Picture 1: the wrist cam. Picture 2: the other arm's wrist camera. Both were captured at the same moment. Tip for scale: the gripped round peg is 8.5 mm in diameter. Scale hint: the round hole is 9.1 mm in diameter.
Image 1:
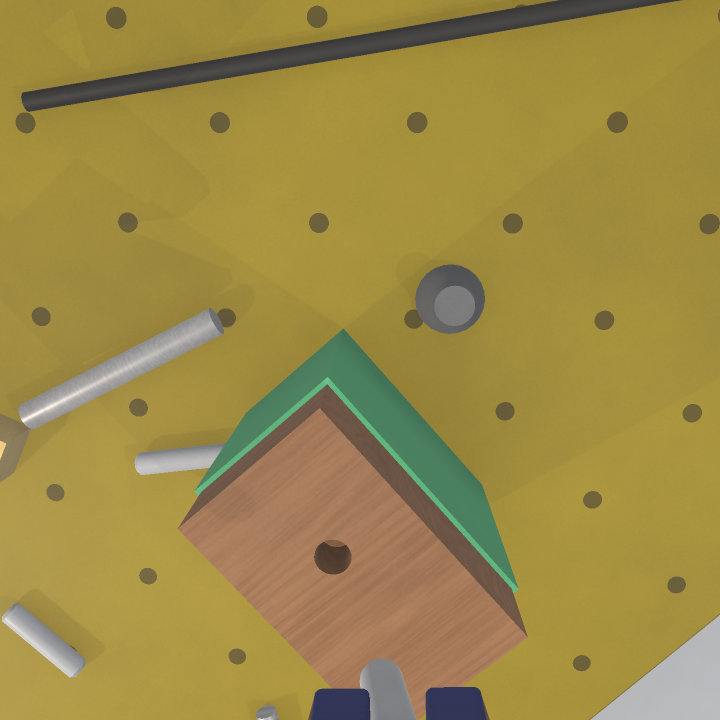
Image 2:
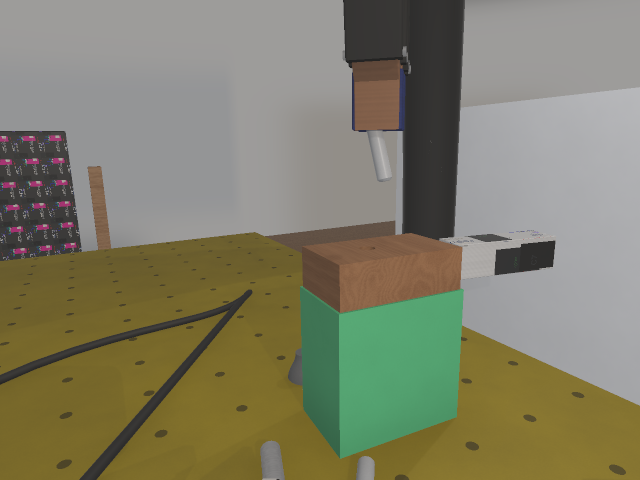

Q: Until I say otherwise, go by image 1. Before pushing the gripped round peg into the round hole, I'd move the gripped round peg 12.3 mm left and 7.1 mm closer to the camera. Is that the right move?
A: Not yet. Tilt the gripped round peg's rear end 4 degrees left and 14 degrees farther from the camera, pivoting on its tip. Then make that move, and guide it straight in.
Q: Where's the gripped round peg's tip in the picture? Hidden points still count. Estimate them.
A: [380, 678]
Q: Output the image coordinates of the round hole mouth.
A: [332, 557]
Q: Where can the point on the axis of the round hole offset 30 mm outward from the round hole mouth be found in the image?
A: [323, 623]
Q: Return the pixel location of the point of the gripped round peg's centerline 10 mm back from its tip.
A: [385, 698]
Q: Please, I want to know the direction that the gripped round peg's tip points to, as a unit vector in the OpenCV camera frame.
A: [-0.06, 0.03, 1.00]
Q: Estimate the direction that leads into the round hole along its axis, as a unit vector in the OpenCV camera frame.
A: [0.03, -0.20, 0.98]
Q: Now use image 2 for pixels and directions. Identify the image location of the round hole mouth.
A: [367, 248]
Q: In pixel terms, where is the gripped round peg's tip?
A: [385, 181]
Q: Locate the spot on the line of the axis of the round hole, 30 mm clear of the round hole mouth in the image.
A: [367, 194]
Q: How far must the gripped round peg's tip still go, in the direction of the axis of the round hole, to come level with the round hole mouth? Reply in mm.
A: 36.2 mm
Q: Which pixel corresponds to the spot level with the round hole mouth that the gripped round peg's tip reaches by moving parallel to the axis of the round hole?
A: [384, 244]
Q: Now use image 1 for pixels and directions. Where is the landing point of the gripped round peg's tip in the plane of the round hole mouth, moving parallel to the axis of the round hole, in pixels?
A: [381, 588]
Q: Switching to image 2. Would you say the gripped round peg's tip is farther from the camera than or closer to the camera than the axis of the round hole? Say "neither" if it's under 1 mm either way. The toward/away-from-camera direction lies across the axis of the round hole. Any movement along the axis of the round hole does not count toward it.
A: Farther
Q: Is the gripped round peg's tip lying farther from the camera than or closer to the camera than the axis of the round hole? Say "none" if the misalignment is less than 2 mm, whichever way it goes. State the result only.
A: Farther
